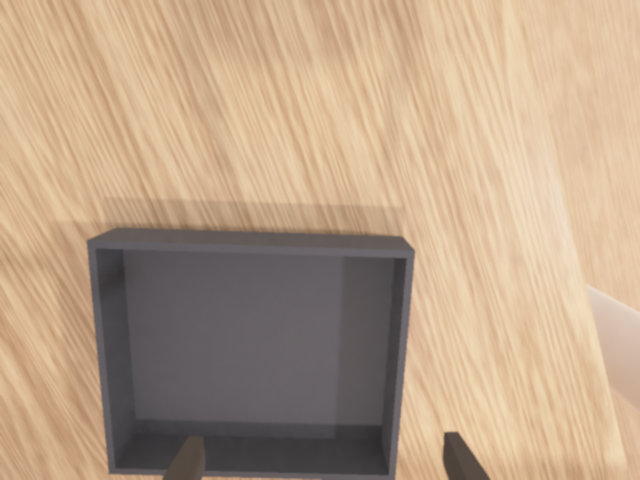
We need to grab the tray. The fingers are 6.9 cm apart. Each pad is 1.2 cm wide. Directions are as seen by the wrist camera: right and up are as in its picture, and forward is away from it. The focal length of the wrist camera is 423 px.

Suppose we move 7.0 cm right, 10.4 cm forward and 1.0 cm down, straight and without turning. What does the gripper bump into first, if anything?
Nothing
